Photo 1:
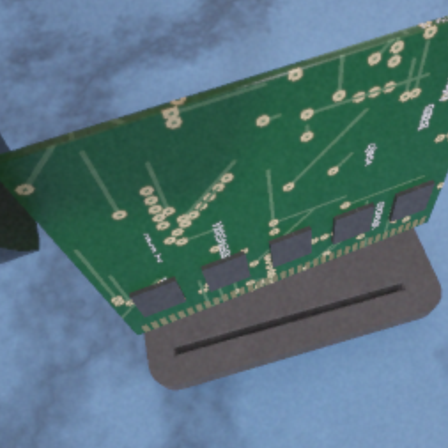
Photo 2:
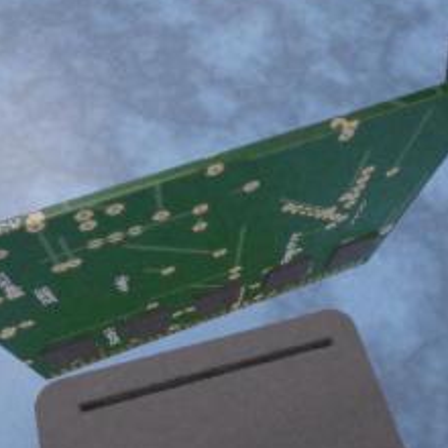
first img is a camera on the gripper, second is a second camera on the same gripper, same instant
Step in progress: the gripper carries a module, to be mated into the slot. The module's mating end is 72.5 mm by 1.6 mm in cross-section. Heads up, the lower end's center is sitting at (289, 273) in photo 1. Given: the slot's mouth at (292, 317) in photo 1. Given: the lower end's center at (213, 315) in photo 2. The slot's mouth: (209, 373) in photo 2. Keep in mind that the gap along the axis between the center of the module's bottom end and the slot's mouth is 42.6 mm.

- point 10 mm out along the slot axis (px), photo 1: (292, 308)
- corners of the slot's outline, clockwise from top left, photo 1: (177, 346), (398, 283), (401, 289), (178, 353)
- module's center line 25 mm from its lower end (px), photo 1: (286, 218)
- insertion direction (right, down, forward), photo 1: [0.02, 0.51, 0.86]
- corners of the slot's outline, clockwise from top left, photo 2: (82, 403), (328, 338), (330, 345), (83, 411)
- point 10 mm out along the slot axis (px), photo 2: (209, 363)
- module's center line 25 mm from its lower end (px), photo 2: (218, 273)
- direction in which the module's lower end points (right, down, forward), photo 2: [-0.05, 0.37, 0.93]
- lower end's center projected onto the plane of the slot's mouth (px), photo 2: (213, 369)
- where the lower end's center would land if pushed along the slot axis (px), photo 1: (288, 321)
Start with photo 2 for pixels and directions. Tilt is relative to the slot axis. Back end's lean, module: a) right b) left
a
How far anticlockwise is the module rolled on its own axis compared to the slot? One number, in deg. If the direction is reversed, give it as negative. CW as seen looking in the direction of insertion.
6
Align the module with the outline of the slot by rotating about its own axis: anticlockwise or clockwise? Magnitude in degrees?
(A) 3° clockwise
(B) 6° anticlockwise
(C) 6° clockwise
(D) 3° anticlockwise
C
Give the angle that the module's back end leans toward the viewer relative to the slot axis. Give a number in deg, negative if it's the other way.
4
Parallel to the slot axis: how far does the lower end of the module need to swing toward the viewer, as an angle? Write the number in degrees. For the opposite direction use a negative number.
4
